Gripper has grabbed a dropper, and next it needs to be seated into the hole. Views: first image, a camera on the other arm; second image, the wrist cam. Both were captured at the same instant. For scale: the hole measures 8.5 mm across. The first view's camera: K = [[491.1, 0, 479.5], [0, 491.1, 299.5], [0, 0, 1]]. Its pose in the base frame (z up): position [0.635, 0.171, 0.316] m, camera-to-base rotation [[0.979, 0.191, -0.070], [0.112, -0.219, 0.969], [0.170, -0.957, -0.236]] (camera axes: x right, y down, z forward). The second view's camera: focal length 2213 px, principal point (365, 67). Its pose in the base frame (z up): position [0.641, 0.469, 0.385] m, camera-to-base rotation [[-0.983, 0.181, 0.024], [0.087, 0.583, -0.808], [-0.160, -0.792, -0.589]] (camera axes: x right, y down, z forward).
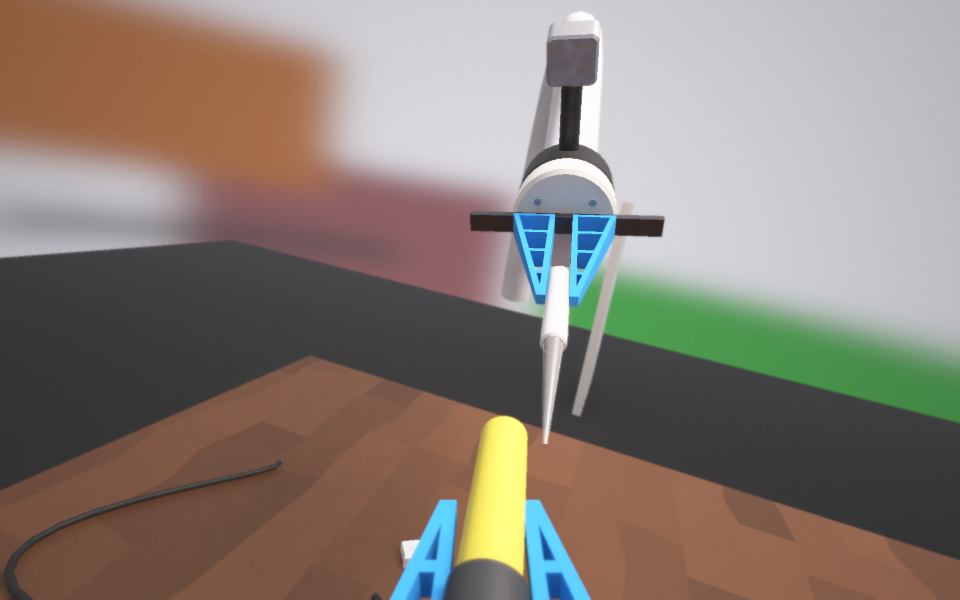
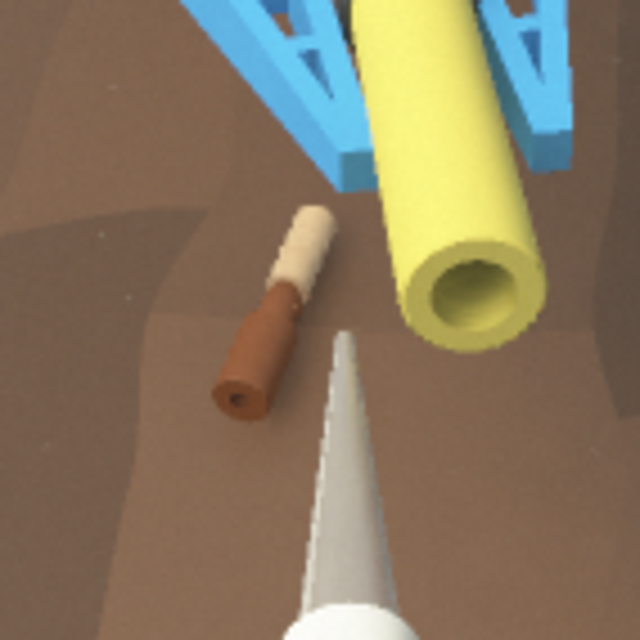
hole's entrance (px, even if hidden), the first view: (504, 435)
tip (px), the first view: (544, 445)
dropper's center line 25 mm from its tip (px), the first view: (549, 392)
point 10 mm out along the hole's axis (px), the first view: (506, 418)
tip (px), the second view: (345, 338)
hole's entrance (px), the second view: (474, 295)
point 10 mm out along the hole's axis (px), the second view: (488, 360)
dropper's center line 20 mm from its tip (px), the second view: (346, 436)
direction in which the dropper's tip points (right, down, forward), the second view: [-0.02, -0.31, 0.95]
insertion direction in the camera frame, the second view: [-0.09, -0.51, 0.85]
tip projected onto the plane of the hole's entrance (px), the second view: (344, 330)
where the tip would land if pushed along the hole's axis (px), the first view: (544, 447)

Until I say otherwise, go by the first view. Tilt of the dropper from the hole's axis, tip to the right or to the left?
left

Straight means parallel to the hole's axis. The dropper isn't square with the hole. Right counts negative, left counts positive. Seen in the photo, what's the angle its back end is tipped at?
-4°

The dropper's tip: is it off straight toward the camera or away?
Away, by 13°.

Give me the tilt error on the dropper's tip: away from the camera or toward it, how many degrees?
Away from the camera, 13°

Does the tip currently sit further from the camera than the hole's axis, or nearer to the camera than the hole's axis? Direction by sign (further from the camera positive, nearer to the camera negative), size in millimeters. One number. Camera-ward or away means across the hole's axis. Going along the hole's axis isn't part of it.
3

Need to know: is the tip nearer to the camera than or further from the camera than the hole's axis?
further

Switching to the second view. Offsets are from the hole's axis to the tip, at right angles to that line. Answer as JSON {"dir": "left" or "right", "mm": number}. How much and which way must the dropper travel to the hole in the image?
{"dir": "right", "mm": 13}

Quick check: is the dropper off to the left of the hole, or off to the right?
It's off to the left.

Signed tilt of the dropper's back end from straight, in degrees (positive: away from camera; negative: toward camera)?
-13°

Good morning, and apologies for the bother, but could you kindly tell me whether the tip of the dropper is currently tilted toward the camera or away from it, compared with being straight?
Away

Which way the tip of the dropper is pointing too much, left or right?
It points too much to the right.

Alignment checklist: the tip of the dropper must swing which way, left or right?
left
